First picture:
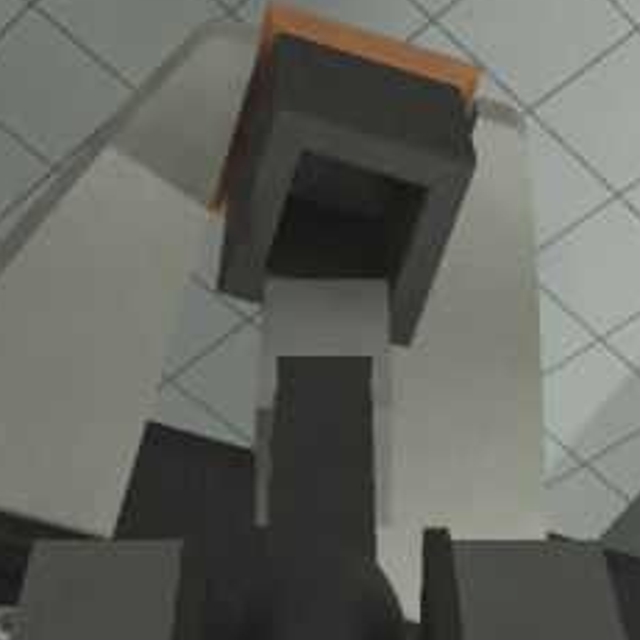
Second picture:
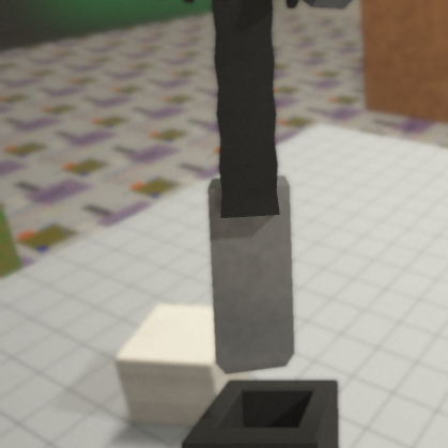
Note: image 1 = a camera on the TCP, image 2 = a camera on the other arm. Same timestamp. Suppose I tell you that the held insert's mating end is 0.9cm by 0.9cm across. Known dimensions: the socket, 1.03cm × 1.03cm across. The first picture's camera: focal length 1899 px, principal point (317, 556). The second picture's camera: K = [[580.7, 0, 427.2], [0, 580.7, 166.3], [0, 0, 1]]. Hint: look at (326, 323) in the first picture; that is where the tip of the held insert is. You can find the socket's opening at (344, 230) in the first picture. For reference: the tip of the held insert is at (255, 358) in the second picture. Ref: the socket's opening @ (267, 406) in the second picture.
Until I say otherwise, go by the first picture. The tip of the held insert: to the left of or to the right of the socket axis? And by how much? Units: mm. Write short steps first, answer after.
Tip at (326, 323), socket at (344, 230)
Gap along the axis ≈ 8.6 mm
Pushed straight in, it lands at (326, 280)
Its miss has a component of 18.6 px left
Scale that way ≈ 12.52 px/mm
Offset = 18.6 / 12.52 = 1.5 mm
So: left, 1.5 mm

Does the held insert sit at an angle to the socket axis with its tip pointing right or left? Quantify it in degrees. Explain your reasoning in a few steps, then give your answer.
Tip at (326, 323)
30 mm back along its center line: (322, 525)
If it were straight, that would be at (326, 513)
The difference has a component of 4.6 px left
At about 15.88 px/mm, that's 4.6 / 15.88 = 0.3 mm
Its rear end leans asin(0.3 / 30) = 1° that way, so its tip points right
So: right, 1°

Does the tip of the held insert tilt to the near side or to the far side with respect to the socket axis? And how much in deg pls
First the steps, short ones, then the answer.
Tip at (326, 323)
30 mm back along its center line: (322, 525)
If it were straight, that would be at (326, 513)
The difference has a component of 12.1 px to the far side
At about 13.87 px/mm, that's 12.1 / 13.87 = 0.9 mm
Its rear end leans asin(0.9 / 30) = 2° that way, so its tip points to the near side
So: near side, 2°

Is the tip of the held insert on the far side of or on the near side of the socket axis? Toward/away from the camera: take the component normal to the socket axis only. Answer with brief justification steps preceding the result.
The first picture: tip at (326, 323), socket at (344, 230)
The second picture: tip at (255, 358), socket at (267, 406)
Let g be the gap along the axis, d the offset away from the first picture's camera, and s the offset to the right in the first picture
s ≈ -1.5 mm
In the first picture it looks 7.0 mm out along the axis: 0.35 g + 0.94 d + 0.01 s = 7.0
In the second picture it looks 5.8 mm out along the axis: 0.89 g - 0.45 d + 0.02 s = 5.8
Solving: g = 8.7 mm, d = 4.2 mm
So: far side

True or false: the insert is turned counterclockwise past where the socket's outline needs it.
True

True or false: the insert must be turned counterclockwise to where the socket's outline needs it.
False
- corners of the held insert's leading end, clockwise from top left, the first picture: (280, 280), (372, 281), (371, 364), (281, 364)
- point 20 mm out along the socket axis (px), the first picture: (346, 331)
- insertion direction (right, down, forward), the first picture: [0.00, -0.50, 0.86]
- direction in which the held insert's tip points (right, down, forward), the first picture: [0.01, -0.53, 0.85]
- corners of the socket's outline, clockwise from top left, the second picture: (241, 388), (313, 388), (297, 426), (216, 426)
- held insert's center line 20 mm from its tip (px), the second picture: (250, 202)
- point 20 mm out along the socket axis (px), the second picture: (264, 261)
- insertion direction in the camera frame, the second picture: [0.00, 1.00, 0.09]
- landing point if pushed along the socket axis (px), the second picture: (257, 423)

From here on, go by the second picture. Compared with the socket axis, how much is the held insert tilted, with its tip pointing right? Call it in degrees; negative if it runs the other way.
0

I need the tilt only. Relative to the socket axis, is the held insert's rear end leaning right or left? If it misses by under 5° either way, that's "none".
none
